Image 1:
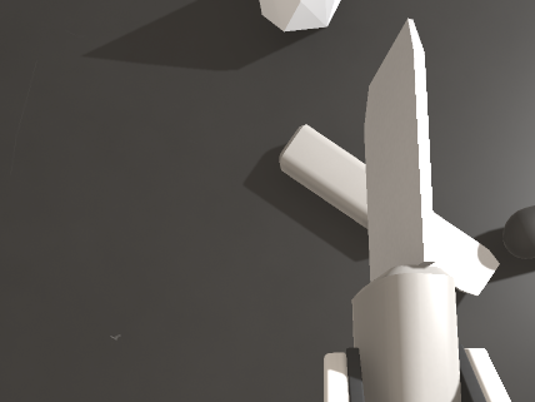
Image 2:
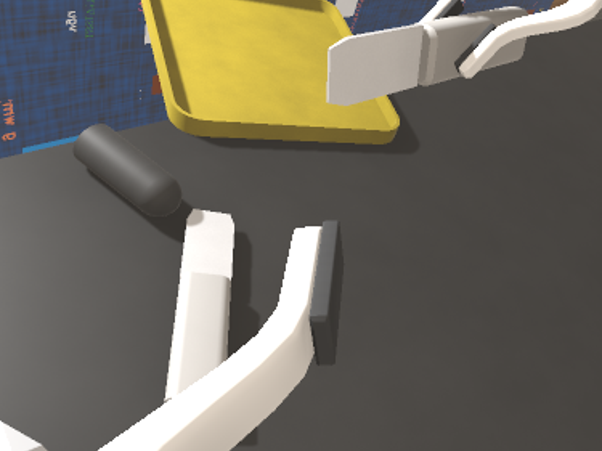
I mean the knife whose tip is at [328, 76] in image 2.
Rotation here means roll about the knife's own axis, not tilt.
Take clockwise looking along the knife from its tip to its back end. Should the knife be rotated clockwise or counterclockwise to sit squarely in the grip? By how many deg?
clockwise, 18.6 degrees
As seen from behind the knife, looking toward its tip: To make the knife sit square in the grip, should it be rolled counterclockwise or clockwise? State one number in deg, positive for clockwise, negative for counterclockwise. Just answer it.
-18.6
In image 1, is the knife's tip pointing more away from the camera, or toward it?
away
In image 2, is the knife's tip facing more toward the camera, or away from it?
toward
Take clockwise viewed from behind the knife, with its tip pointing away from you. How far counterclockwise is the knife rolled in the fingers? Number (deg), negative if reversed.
-18.6
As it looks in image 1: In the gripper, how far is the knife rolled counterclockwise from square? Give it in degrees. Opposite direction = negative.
-18.6
